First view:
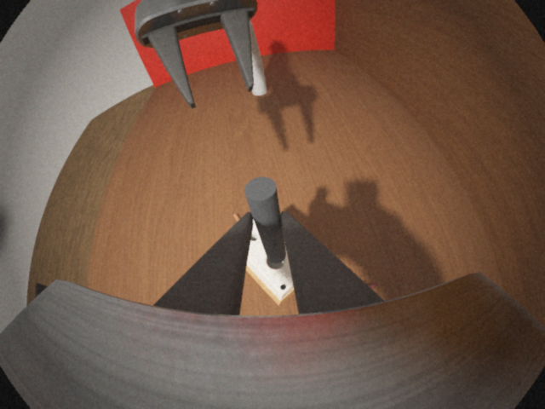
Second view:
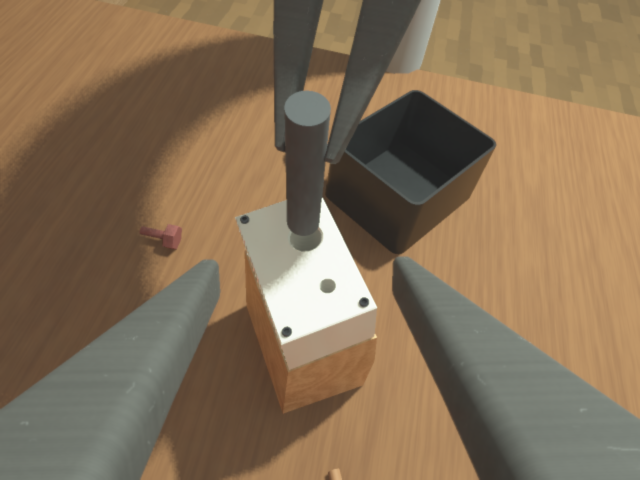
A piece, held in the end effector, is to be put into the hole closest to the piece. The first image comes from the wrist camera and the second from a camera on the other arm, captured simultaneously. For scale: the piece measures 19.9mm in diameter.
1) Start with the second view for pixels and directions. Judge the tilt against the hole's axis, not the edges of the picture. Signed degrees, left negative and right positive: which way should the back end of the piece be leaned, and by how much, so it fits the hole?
-5.3°
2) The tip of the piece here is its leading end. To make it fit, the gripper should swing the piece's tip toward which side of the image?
Right
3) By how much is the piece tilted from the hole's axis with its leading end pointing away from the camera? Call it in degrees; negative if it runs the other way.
5.9
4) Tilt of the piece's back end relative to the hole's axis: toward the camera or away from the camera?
toward
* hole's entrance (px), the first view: (275, 260)
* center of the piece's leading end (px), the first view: (276, 254)
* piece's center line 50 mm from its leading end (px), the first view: (270, 229)
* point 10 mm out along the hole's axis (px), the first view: (276, 256)
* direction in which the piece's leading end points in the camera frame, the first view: [0.12, 0.62, 0.78]
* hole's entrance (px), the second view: (305, 236)
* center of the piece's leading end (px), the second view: (303, 221)
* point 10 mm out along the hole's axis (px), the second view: (304, 227)
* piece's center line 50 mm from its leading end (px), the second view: (305, 172)
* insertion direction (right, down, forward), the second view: [0.06, 0.54, 0.84]
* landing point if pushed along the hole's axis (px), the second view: (305, 236)
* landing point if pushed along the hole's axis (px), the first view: (275, 260)
